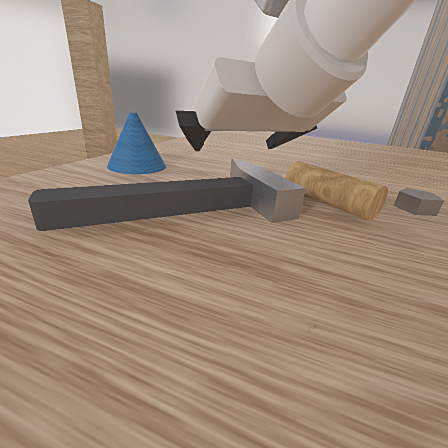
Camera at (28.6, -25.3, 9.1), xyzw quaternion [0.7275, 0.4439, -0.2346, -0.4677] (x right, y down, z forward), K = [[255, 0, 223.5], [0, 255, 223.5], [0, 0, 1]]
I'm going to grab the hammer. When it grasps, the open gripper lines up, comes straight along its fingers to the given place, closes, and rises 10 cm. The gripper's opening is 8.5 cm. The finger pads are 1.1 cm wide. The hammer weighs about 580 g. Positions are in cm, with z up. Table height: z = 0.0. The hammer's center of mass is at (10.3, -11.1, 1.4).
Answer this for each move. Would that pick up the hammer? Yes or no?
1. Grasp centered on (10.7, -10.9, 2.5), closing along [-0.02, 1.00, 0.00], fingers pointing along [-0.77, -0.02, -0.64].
Yes
